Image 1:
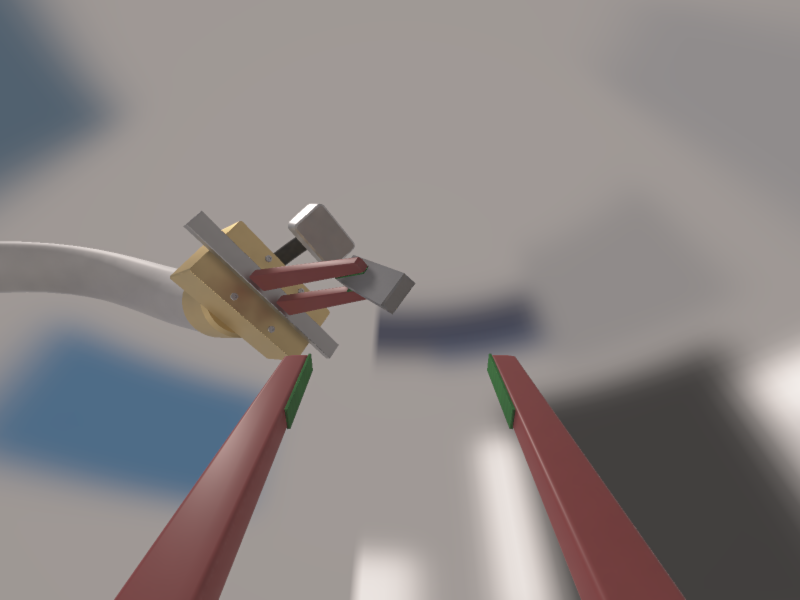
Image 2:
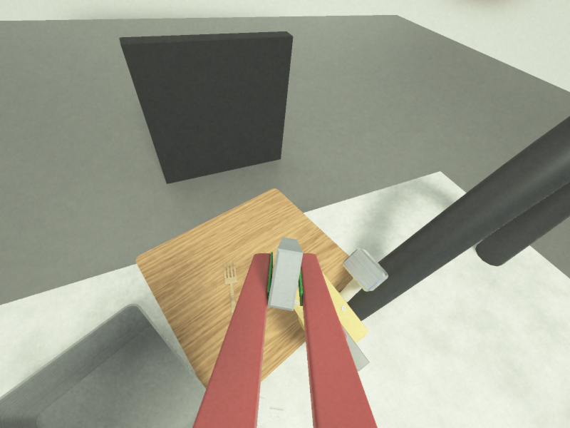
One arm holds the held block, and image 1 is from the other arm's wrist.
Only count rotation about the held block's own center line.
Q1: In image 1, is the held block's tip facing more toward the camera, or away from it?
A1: Toward
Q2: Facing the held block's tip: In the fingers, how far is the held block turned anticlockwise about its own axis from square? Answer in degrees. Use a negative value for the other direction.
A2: 10
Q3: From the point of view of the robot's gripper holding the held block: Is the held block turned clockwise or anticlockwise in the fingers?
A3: Clockwise
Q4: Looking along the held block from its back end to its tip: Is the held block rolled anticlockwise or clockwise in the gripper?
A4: Clockwise
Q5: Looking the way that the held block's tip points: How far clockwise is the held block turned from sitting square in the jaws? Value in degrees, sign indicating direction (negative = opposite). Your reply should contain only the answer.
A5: 10
